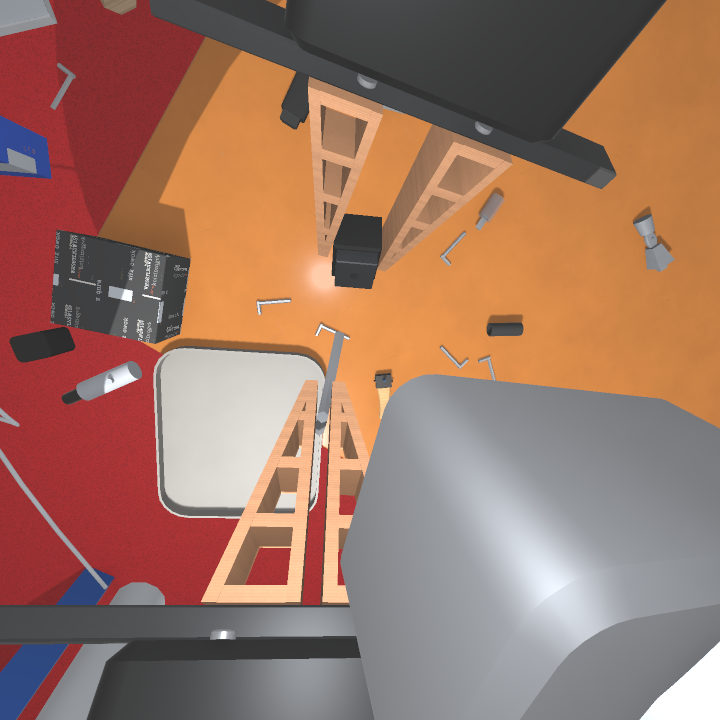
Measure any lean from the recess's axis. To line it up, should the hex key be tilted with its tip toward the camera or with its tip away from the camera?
Tilt it 6° with its tip toward the camera.
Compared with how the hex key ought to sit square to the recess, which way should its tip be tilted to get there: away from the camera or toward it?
Toward it
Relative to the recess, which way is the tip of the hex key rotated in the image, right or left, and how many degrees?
Right, 7 degrees
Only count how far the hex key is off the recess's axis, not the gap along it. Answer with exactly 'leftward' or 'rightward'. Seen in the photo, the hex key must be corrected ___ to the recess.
rightward
